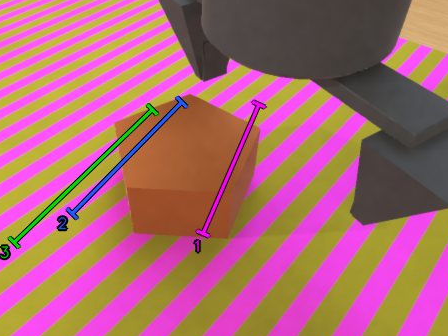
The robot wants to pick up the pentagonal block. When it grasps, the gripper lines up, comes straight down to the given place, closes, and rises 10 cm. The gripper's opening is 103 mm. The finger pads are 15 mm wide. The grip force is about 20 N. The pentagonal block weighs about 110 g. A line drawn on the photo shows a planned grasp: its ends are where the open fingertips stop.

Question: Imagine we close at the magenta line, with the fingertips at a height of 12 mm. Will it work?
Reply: Yes
